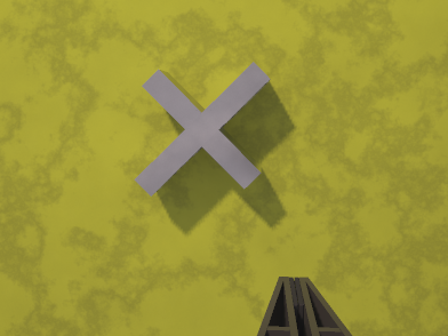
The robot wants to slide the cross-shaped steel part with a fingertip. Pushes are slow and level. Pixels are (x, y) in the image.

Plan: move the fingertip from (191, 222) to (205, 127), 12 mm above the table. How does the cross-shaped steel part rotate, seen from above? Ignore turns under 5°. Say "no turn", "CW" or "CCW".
no turn
